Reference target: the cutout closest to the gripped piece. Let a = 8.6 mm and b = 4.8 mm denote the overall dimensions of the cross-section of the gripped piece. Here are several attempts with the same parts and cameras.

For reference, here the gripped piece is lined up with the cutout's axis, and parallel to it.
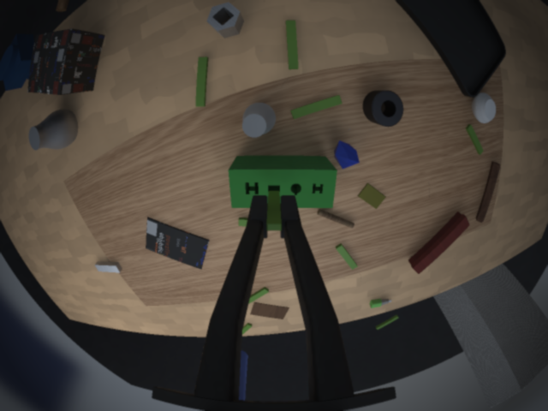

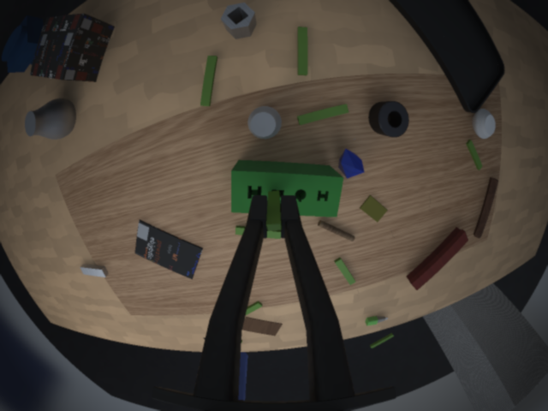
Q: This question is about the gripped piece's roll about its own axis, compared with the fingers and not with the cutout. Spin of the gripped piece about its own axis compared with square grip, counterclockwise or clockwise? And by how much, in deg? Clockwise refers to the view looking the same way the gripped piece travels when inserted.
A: 7 degrees counterclockwise

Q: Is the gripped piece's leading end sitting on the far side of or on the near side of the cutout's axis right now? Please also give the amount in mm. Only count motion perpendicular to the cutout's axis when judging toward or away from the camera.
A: 0 mm
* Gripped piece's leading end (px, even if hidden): [273, 193]
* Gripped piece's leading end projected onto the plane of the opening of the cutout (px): [273, 193]
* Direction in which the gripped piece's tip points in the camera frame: [0.00, -0.46, 0.89]

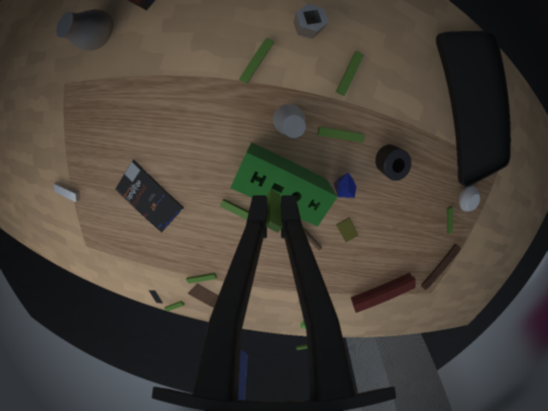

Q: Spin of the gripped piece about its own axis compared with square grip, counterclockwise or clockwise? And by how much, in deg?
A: 32 degrees clockwise

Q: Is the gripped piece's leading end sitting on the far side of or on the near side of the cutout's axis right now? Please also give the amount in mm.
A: 2 mm to the near side
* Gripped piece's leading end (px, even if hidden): [273, 193]
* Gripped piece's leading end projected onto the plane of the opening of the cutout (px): [273, 186]
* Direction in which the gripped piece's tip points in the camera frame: [0.00, -0.45, 0.89]

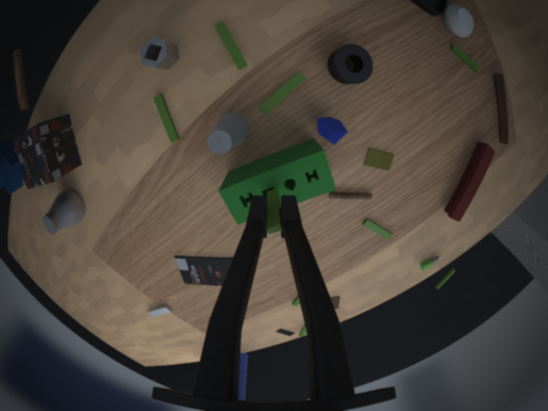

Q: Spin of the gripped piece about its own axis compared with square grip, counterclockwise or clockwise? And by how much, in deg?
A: 21 degrees counterclockwise

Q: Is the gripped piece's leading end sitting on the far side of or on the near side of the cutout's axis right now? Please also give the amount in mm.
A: 1 mm to the near side
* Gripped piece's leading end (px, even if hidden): [273, 192]
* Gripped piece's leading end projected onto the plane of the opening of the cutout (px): [272, 191]
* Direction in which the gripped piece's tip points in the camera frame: [-0.02, -0.51, 0.86]

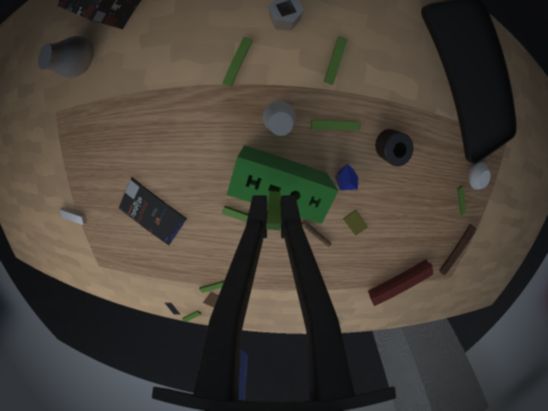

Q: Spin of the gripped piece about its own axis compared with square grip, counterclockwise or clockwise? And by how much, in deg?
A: 5 degrees clockwise

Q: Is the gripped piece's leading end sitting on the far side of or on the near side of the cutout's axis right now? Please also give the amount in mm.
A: 0 mm
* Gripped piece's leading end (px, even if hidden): [274, 194]
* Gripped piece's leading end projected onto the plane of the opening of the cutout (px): [274, 189]
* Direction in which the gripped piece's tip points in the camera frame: [0.02, -0.45, 0.90]

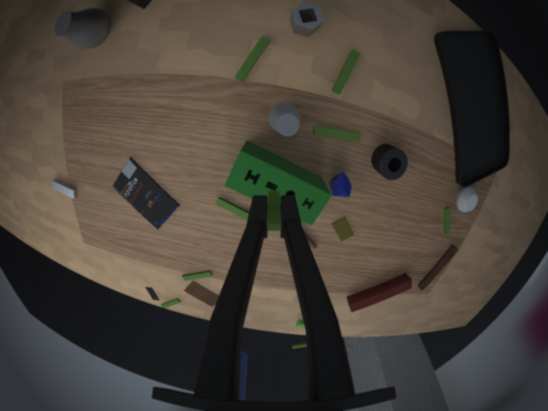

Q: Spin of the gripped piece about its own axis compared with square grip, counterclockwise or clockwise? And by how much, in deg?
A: 0 degrees

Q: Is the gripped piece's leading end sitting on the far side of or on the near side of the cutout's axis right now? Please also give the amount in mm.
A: 1 mm to the near side
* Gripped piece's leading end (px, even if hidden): [274, 193]
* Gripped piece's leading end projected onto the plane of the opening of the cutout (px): [274, 185]
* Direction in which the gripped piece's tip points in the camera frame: [0.00, -0.46, 0.89]

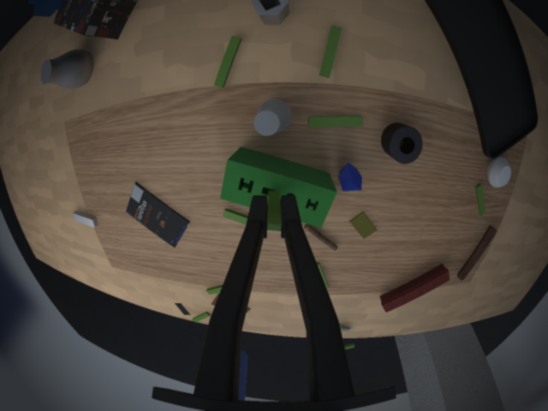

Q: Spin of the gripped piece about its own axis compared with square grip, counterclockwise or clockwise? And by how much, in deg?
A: 6 degrees clockwise
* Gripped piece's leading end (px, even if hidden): [273, 193]
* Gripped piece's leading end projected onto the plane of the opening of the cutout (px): [274, 193]
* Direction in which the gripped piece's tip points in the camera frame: [0.00, -0.46, 0.89]
